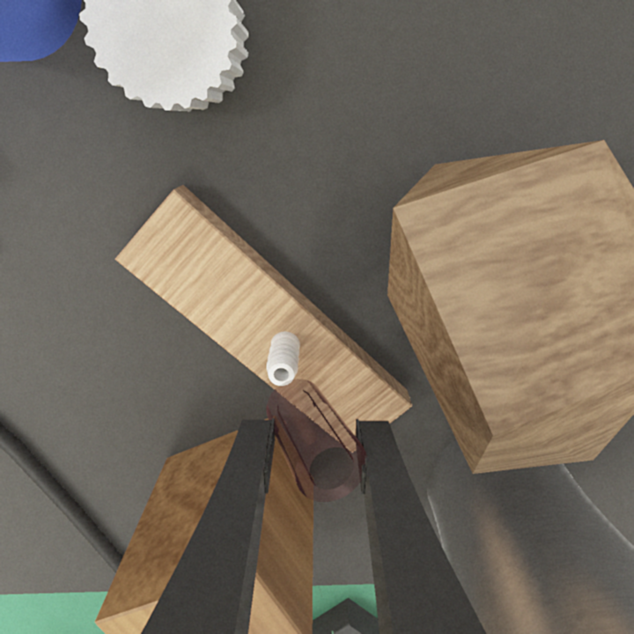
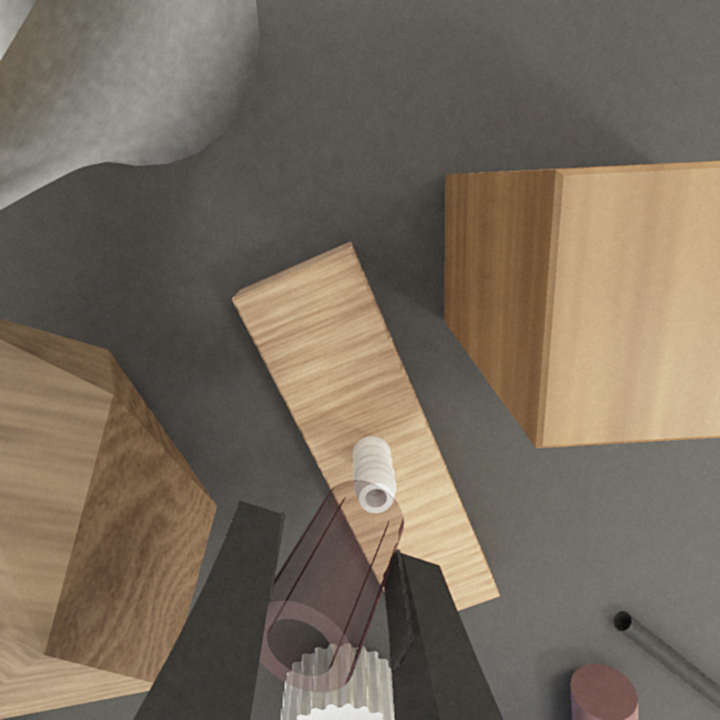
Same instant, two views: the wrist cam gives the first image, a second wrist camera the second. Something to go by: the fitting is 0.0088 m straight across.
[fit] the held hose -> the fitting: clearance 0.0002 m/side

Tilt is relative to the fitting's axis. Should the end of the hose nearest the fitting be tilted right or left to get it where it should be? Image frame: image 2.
left
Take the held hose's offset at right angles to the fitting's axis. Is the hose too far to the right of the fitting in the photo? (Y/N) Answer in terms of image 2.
N
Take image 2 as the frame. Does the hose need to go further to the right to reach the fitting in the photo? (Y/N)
Y
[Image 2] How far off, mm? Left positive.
3 mm
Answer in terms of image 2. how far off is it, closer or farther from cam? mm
closer, 4 mm
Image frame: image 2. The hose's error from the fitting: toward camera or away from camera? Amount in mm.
Toward camera, 4 mm.
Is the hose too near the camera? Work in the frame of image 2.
Yes
